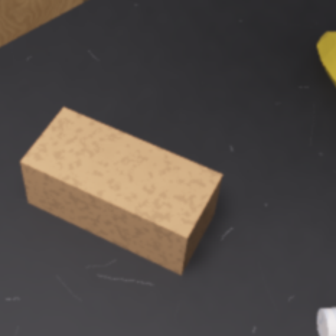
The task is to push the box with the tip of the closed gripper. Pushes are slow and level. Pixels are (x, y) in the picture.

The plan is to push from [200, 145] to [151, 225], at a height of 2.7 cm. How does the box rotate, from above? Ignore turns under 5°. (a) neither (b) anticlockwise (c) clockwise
c

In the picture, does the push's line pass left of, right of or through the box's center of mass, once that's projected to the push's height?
Right of it

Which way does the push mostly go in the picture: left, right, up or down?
down
